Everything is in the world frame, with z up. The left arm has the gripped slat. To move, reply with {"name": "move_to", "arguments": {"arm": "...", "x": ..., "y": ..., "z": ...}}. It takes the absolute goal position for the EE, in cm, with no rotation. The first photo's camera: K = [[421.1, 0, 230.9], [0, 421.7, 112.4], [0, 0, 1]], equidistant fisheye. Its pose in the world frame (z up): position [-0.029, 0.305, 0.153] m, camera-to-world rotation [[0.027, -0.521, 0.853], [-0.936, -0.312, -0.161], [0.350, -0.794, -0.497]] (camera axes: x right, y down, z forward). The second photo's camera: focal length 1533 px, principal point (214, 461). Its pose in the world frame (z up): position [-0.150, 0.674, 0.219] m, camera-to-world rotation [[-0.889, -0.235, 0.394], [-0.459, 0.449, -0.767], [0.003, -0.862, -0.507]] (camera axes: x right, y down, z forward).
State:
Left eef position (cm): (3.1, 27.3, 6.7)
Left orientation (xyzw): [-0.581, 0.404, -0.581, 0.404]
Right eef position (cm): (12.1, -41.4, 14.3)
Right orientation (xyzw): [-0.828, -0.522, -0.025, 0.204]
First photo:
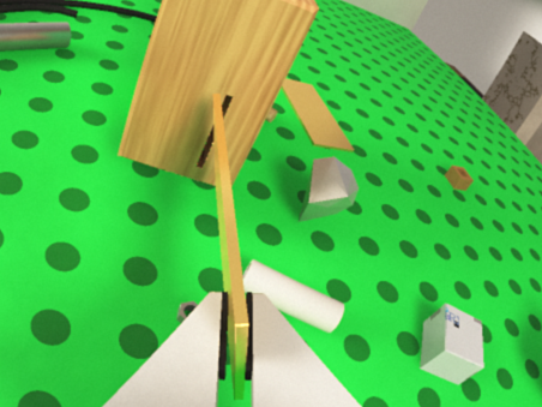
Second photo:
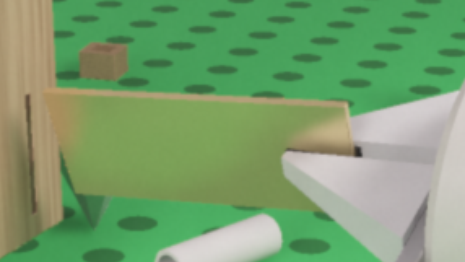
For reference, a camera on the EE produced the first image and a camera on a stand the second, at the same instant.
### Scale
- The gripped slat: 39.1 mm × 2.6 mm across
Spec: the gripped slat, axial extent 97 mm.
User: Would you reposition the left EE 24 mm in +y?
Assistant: {"name": "move_to", "arguments": {"arm": "left", "x": 3.1, "y": 29.7, "z": 6.7}}
